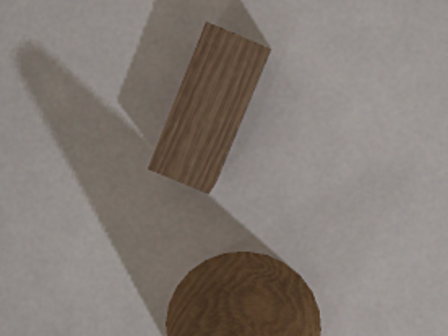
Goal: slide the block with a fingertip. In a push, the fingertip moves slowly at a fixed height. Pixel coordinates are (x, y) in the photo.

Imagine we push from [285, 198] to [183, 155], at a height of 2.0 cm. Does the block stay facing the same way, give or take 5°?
No

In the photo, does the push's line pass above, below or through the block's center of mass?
Below it

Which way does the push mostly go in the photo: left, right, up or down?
left
